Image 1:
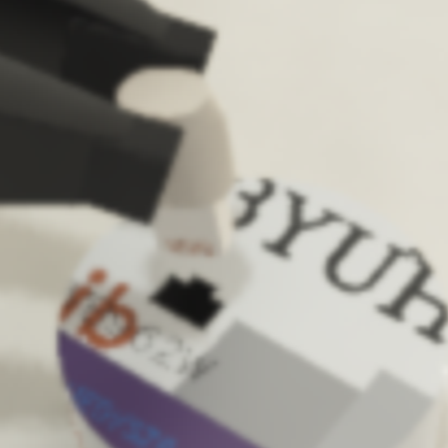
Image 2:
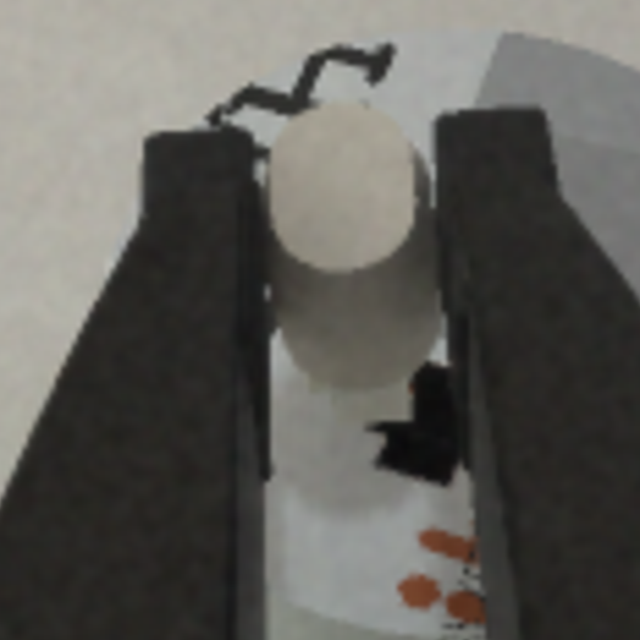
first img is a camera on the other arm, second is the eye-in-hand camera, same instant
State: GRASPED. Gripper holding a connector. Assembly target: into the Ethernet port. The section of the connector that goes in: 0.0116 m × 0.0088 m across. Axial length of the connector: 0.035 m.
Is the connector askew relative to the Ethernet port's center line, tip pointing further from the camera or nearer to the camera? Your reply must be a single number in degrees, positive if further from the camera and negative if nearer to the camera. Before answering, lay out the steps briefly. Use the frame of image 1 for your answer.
Tip at (196, 241)
30 mm back along its center line: (168, 114)
If it were straight, that would be at (186, 121)
The difference has a component of 9.9 px further from the camera
At about 4.61 px/mm, that's 9.9 / 4.61 = 2.1 mm
Its rear end leans asin(2.1 / 30) = 4° that way, so its tip points nearer to the camera
Final answer: -4
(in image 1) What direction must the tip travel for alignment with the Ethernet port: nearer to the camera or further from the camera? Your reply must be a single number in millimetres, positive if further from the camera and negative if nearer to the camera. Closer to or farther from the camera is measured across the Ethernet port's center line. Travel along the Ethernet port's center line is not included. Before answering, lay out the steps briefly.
Image 1: tip at (196, 241), Ethernet port at (187, 302)
Image 2: tip at (370, 363), Ethernet port at (432, 422)
Let g be the gap along the axis, d the offset away from image 1's camera, and s the offset to the right in image 1
s ≈ 2.5 mm
In image 1 it looks 10.2 mm out along the axis: 0.6 g + 0.8 d - 0.01 s = 10.2
In image 2 it looks 5.2 mm out along the axis: 0.46 g - 0.33 d + 0.82 s = 5.2
Solving: g = 10.4 mm, d = 5.0 mm
Final answer: -5.0
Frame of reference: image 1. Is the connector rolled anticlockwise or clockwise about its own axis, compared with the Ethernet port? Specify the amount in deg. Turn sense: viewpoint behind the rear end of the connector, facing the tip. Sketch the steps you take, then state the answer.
Across its tip, its midline runs from (163, 238) to (229, 244)
Matched to the Ethernet port, that would run from (169, 229) to (223, 254)
So it's rolled about 23° anticlockwise
Final answer: Anticlockwise, 23°
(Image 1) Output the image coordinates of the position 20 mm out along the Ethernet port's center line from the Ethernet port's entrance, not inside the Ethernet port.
(180, 230)
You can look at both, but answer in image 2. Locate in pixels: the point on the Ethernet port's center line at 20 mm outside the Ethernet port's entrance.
(432, 313)
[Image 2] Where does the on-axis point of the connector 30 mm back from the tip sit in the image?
(345, 212)
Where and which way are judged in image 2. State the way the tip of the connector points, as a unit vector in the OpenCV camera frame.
[0.16, 0.42, 0.89]
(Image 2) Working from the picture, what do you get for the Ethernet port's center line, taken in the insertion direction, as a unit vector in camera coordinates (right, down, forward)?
[0.12, 0.52, 0.85]
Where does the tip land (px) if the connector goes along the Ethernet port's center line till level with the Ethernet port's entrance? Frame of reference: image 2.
(373, 417)
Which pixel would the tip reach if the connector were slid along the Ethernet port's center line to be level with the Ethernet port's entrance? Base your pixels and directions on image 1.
(199, 278)
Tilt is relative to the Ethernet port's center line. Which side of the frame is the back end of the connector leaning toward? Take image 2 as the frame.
Left
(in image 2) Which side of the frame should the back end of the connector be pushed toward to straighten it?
Right
